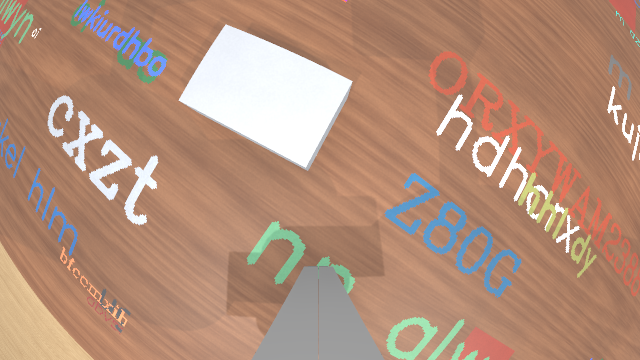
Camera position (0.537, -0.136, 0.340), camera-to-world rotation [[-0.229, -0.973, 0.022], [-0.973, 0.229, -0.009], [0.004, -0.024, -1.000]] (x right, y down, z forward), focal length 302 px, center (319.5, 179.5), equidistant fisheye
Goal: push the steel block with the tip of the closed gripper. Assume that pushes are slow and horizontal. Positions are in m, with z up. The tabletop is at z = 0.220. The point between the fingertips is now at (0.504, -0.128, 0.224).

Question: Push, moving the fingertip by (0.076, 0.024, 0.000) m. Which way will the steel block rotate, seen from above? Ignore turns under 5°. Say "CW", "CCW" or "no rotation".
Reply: CW
